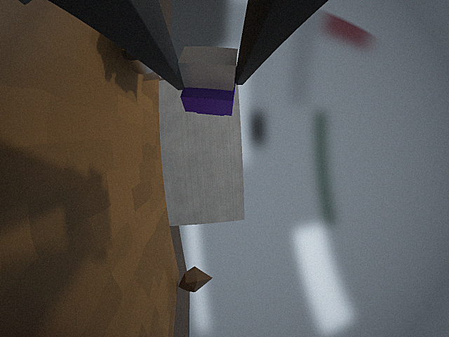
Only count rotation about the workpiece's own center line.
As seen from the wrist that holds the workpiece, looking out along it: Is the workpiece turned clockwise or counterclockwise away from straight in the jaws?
Clockwise

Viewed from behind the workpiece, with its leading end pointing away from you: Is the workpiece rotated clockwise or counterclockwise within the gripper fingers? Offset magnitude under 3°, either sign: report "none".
Clockwise

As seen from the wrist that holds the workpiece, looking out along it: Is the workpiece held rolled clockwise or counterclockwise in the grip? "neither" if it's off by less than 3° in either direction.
Clockwise
